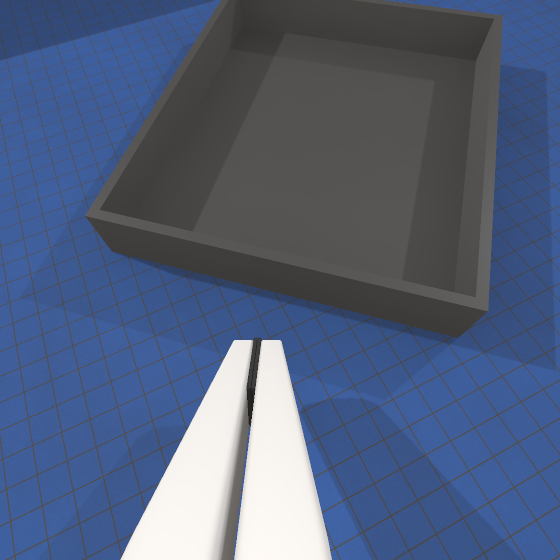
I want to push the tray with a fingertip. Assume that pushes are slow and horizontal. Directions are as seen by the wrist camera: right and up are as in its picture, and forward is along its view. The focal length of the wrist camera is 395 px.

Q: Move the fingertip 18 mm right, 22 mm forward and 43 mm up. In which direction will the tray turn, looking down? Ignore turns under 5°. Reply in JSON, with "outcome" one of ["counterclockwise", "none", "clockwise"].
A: {"outcome": "none"}
